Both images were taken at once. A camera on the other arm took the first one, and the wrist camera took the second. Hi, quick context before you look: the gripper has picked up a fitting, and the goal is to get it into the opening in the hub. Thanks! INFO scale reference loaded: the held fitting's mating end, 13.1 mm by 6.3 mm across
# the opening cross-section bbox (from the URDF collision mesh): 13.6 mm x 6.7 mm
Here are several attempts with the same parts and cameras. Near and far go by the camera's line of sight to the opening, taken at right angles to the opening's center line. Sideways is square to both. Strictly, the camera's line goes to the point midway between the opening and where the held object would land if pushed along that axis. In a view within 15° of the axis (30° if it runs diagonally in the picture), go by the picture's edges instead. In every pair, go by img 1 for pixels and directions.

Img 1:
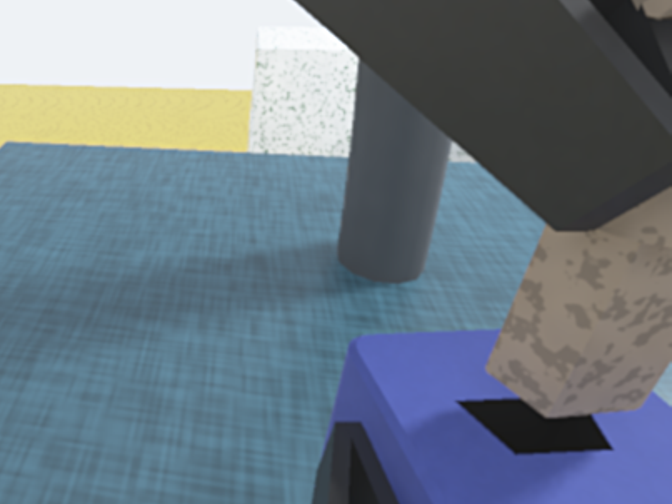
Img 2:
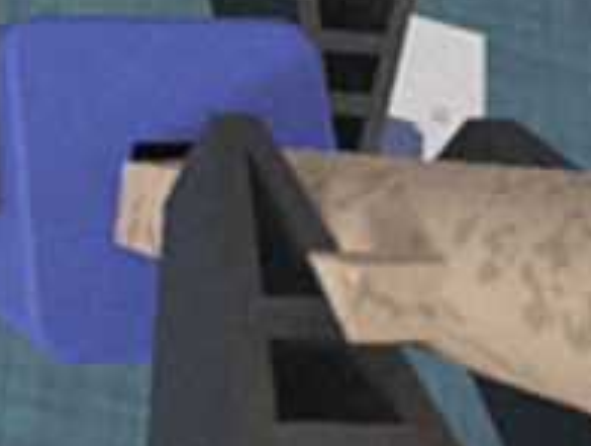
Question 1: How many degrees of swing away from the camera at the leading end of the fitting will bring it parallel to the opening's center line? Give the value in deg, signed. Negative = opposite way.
0

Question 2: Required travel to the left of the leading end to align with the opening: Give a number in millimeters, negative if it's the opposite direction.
0.5

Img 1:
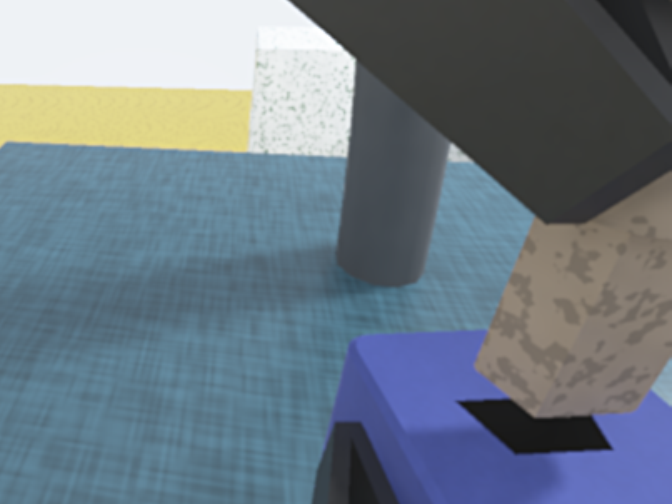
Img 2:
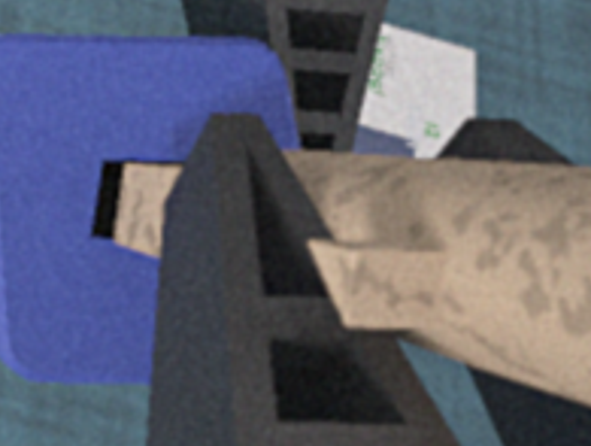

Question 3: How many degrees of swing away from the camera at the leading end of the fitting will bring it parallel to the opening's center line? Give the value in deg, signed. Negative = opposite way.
0

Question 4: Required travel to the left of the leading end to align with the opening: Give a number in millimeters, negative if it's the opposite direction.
0.0

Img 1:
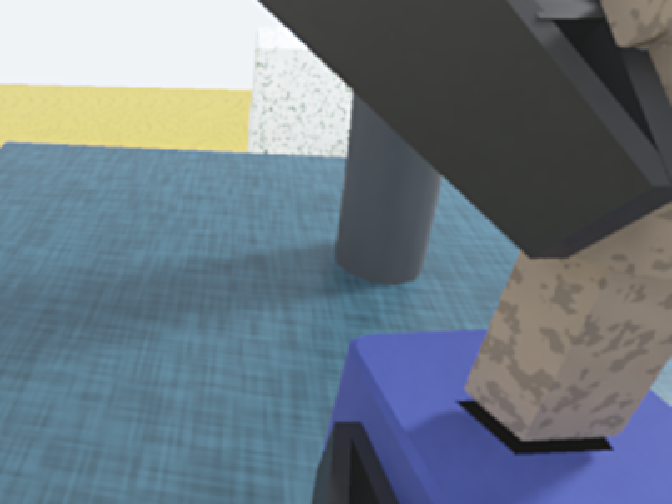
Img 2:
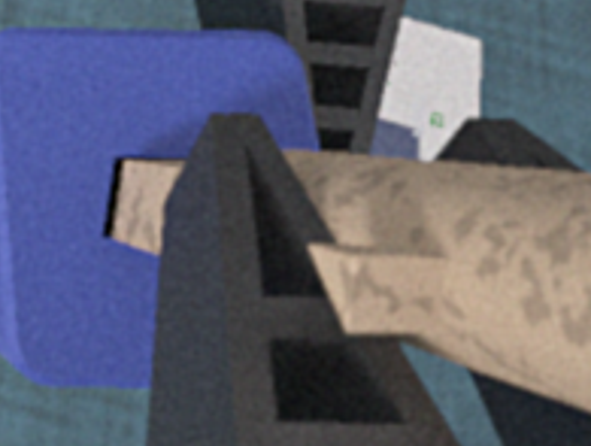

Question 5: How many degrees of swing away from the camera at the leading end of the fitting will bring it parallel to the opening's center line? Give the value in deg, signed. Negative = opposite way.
0

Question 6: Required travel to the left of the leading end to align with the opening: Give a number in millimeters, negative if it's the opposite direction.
0.0

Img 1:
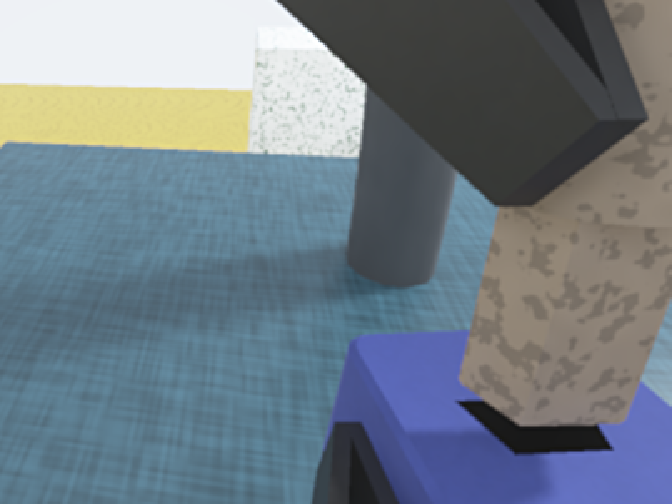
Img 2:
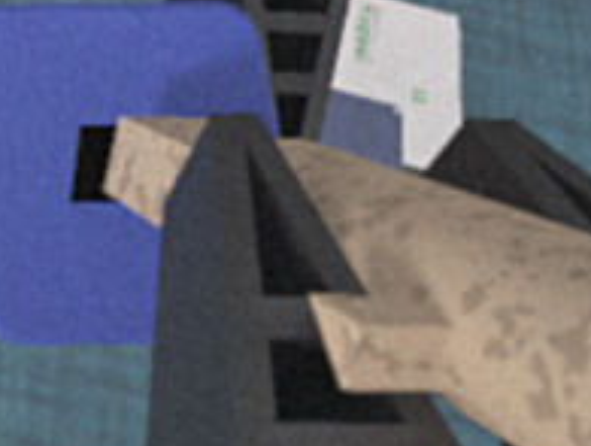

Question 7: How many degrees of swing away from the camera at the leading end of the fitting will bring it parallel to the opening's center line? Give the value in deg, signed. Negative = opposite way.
6

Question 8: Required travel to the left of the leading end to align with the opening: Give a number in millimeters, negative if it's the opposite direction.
-0.4
